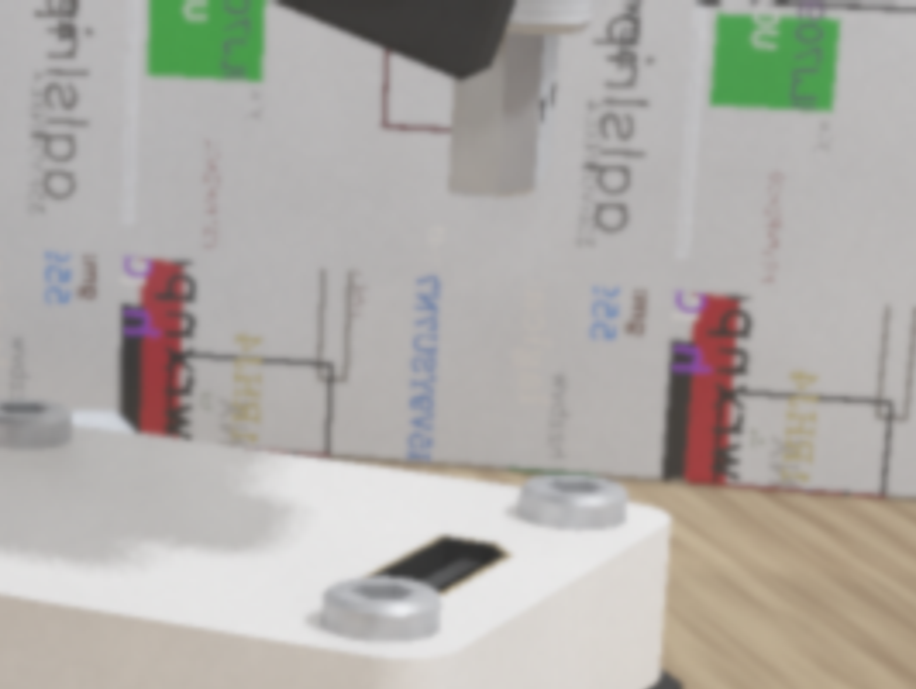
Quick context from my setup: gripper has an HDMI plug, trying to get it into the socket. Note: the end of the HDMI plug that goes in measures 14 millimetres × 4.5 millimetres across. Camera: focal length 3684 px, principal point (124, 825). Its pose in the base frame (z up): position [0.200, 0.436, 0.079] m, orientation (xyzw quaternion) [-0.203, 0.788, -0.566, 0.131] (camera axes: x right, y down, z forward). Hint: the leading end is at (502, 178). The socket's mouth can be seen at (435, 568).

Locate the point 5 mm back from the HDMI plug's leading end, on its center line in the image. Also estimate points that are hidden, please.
(507, 86)
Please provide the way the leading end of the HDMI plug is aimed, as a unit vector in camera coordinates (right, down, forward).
[-0.02, 0.95, 0.33]
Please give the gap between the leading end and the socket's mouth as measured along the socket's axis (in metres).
0.0234
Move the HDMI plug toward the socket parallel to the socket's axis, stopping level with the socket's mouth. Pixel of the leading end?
(479, 585)
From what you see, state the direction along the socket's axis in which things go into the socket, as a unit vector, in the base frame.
[0.00, 0.00, -1.00]
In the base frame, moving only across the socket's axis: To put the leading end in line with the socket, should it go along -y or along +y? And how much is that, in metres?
0.0021 m -y
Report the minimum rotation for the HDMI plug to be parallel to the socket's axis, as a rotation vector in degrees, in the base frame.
[0, 0, 0]
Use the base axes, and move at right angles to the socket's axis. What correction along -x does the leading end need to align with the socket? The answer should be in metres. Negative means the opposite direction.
-0.0037
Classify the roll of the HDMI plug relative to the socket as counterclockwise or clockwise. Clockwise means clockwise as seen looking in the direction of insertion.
Counterclockwise
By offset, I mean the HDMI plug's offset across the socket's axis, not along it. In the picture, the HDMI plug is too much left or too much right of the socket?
Too much right
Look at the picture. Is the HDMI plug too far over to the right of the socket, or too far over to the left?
right
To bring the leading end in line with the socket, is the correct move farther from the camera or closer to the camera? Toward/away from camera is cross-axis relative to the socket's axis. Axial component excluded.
Farther
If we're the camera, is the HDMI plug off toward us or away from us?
toward us
